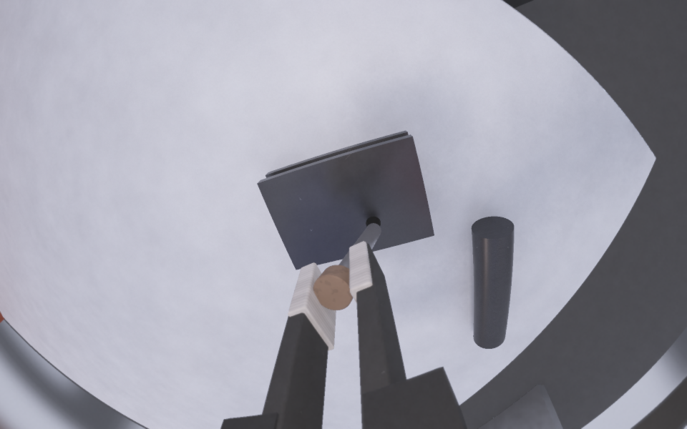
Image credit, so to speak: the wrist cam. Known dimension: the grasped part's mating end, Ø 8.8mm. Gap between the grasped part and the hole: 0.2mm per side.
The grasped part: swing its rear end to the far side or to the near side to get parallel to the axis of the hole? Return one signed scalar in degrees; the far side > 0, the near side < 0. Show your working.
Tip at (374, 230)
50 mm back along its center line: (349, 266)
If it were straight, that would be at (379, 283)
The difference has a component of 16.4 px to the near side
At about 1.88 px/mm, that's 16.4 / 1.88 = 8.7 mm
Its rear end leans asin(8.7 / 50) = 10° that way, so its tip points to the far side
Final answer: +10
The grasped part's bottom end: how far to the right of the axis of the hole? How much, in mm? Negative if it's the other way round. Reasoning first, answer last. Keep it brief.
Tip at (374, 230), hole at (373, 223)
Gap along the axis ≈ 9.2 mm
Pushed straight in, it lands at (373, 223)
Its miss has a component of 0.0 px left
Scale that way ≈ 1.65 px/mm
Offset = 0.0 / 1.65 = 0.0 mm
Final answer: 0.0
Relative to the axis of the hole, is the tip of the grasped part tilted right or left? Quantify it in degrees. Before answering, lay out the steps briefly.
Tip at (374, 230)
50 mm back along its center line: (349, 266)
If it were straight, that would be at (379, 283)
The difference has a component of 27.5 px left
At about 2.35 px/mm, that's 27.5 / 2.35 = 11.7 mm
Its rear end leans asin(11.7 / 50) = 14° that way, so its tip points right
Final answer: Right, 14°
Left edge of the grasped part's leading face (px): (367, 230)
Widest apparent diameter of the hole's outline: 15 px
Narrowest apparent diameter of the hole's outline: 13 px
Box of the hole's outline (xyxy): [365, 216, 380, 229]
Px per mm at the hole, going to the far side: 1.5
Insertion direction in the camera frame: [0.04, -0.42, 0.90]
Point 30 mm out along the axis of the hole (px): (376, 248)
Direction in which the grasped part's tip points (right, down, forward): [0.30, -0.27, 0.91]
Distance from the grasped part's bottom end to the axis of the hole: 0.1 mm
